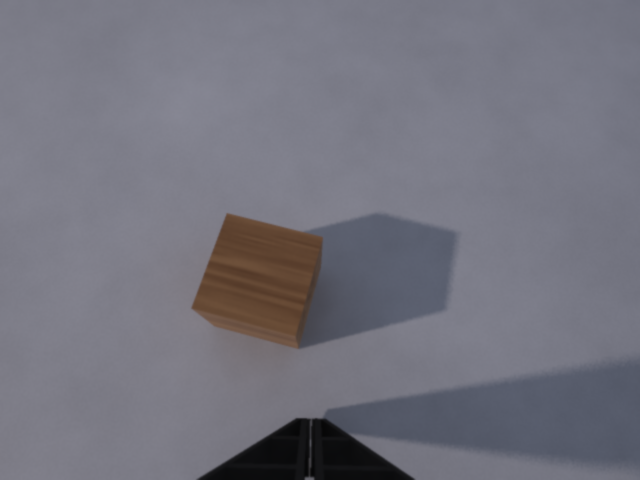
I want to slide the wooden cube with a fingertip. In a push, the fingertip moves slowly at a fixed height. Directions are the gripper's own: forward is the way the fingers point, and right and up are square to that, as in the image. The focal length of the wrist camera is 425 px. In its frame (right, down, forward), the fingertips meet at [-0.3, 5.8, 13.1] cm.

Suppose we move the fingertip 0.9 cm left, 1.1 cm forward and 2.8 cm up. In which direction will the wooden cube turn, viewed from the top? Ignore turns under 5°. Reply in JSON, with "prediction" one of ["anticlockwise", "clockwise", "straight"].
{"prediction": "anticlockwise"}

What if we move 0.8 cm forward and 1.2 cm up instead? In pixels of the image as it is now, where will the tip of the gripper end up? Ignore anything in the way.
[312, 379]
